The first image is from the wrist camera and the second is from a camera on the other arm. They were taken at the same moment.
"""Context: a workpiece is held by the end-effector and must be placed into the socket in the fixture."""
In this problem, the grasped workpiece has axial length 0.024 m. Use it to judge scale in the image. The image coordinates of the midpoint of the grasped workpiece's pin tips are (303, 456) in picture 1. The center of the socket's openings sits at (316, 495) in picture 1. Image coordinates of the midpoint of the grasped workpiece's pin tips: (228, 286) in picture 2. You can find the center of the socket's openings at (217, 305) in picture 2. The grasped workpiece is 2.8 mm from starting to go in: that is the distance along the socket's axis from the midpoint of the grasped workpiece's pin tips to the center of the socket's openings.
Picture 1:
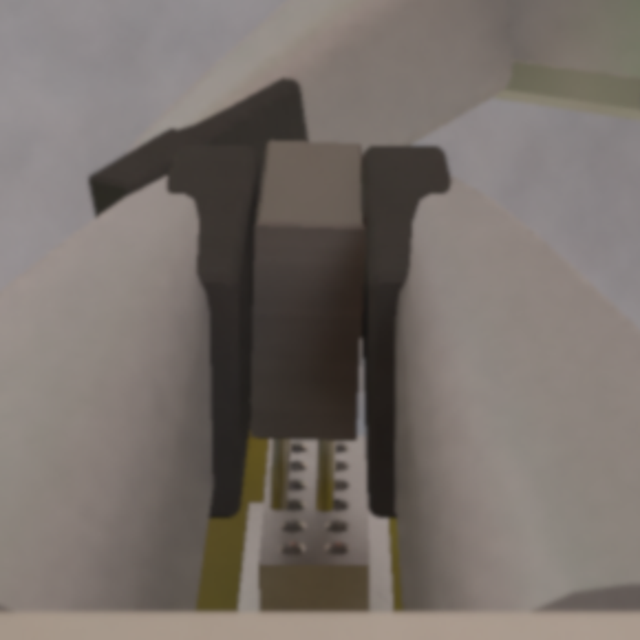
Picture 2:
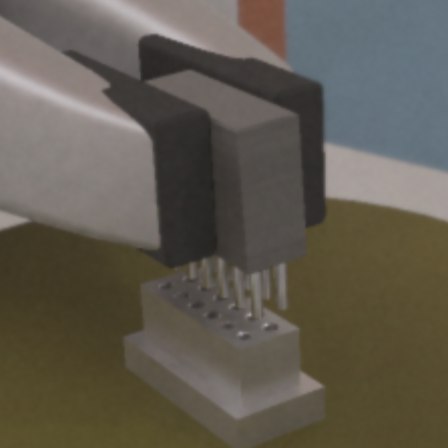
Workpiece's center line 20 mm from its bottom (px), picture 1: (311, 224)
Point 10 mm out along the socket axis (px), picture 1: (315, 381)
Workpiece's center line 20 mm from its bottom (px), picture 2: (215, 129)
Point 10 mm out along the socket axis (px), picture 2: (212, 229)
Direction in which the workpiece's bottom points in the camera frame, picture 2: [0.05, 0.89, 0.45]
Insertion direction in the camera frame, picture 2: [0.02, 0.90, 0.43]
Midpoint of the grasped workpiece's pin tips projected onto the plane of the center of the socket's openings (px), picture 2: (229, 307)
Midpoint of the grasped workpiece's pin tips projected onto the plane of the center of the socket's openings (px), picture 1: (304, 487)
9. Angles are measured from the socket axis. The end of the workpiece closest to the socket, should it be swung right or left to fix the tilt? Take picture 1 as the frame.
It should be swung right.
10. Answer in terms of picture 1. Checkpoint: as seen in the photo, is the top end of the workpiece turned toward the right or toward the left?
right
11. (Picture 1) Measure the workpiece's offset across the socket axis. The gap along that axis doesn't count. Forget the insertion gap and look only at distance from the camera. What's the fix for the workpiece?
Move it toward the camera.
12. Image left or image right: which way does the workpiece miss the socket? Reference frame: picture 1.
Image left
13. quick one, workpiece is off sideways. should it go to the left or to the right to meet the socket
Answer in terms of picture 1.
to the right
